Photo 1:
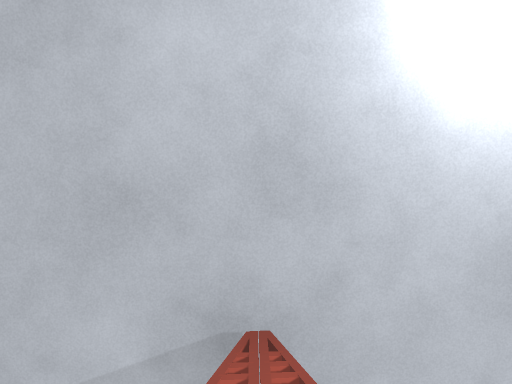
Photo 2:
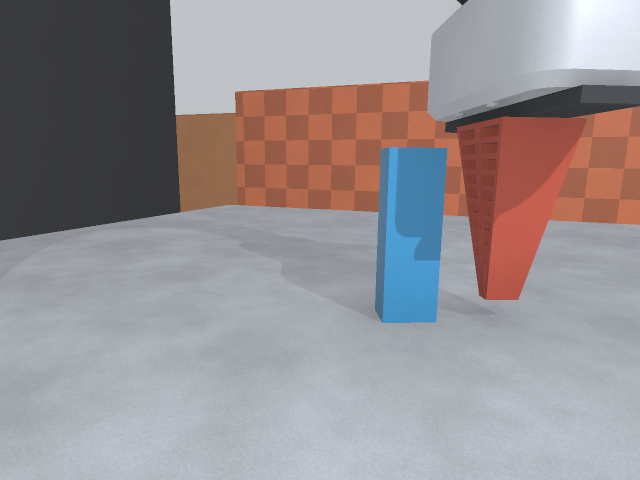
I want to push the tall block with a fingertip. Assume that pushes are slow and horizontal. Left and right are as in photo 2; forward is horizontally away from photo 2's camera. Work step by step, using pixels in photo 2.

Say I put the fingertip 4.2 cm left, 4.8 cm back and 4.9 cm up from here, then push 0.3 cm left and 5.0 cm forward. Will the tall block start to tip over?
Center of mass: (408, 235)
Path: (450, 207) to (410, 196)
The push is 6.0 cm up, and the edge of the base is 0.9 cm past the center of mass.
Tipping takes table friction over about 0.1, and most tables have more.
Answer: Yes
